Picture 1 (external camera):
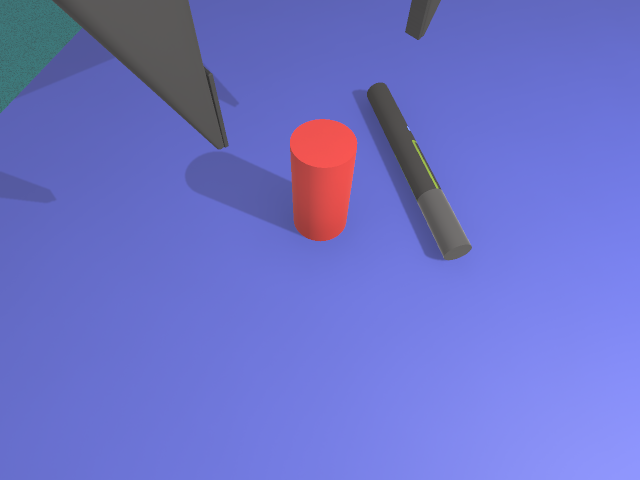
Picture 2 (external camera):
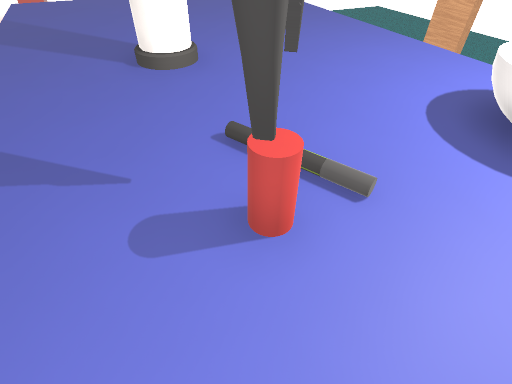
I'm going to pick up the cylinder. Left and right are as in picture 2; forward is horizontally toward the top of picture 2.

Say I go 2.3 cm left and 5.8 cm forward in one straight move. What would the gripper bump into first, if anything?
Nothing
